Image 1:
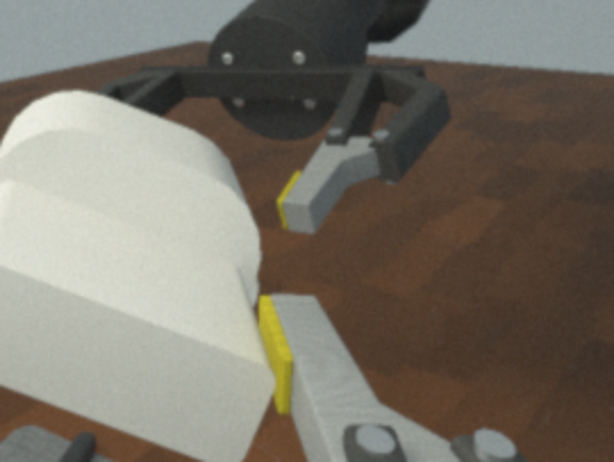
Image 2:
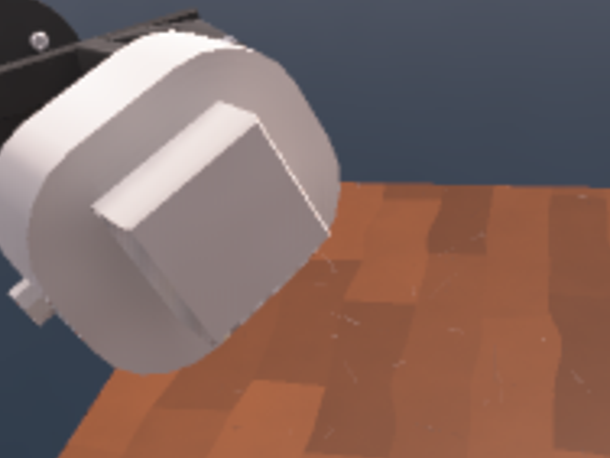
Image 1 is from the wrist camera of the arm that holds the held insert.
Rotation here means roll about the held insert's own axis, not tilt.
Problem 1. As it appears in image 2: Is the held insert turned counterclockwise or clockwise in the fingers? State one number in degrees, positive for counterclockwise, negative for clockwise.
20
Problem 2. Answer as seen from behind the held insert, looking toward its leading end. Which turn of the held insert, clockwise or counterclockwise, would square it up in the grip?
counterclockwise
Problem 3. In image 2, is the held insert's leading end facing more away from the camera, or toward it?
toward
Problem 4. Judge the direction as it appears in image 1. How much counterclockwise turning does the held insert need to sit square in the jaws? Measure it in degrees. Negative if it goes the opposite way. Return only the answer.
20
